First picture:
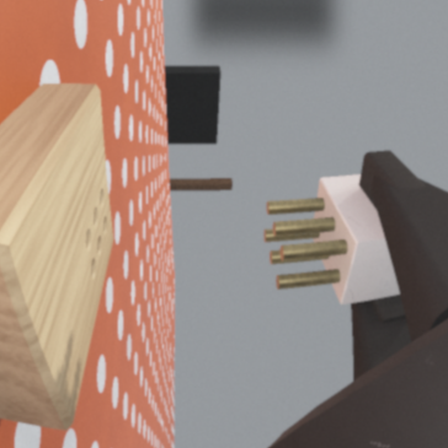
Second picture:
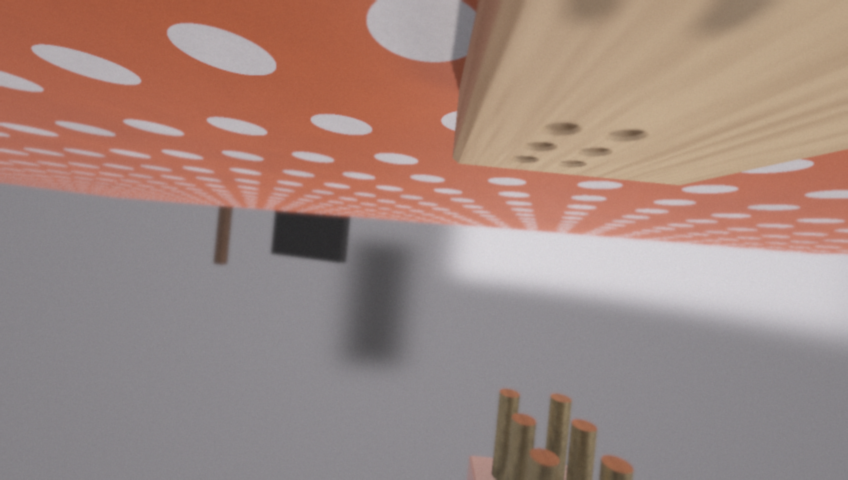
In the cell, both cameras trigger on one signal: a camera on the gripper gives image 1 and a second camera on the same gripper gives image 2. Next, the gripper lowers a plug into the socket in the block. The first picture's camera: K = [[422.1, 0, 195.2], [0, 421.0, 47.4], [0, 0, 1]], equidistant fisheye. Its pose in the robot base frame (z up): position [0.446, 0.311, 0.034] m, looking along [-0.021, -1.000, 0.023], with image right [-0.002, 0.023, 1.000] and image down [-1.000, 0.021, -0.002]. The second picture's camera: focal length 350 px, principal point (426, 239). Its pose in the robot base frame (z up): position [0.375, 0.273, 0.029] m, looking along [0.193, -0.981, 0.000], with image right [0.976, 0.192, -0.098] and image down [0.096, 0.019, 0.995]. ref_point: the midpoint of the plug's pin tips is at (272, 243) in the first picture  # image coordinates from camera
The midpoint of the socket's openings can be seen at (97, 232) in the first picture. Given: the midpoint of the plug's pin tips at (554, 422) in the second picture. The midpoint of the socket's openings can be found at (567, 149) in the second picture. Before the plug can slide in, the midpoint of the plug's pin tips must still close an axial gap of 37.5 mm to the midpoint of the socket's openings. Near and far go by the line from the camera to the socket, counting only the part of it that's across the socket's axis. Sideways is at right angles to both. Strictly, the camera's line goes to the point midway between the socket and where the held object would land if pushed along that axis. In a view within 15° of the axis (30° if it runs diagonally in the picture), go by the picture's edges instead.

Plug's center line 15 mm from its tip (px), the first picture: (339, 237)
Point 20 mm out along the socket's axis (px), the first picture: (189, 234)
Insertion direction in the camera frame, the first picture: [-1.00, 0.00, -0.02]
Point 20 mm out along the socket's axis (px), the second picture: (553, 286)
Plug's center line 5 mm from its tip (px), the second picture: (550, 459)
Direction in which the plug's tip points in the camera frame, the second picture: [0.10, -1.00, 0.00]
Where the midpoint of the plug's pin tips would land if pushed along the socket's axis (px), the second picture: (581, 140)
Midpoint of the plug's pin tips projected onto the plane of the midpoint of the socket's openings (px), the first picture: (93, 244)
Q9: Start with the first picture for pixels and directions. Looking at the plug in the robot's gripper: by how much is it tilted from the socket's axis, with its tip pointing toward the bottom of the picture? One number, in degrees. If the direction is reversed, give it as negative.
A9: 0
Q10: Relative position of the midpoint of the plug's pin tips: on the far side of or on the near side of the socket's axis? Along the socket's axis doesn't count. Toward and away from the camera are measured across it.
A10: Near side
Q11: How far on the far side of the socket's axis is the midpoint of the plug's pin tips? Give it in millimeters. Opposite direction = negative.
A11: -4
